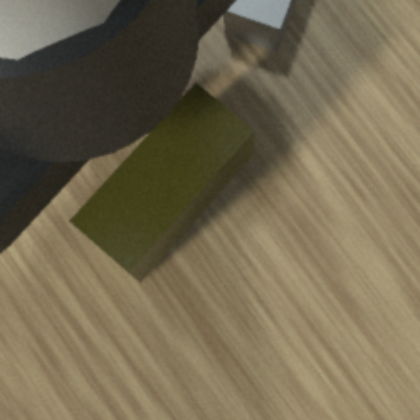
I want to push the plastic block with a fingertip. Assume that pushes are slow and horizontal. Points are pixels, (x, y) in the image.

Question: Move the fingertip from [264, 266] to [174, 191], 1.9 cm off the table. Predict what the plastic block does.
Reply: It slides along with almost no turn.
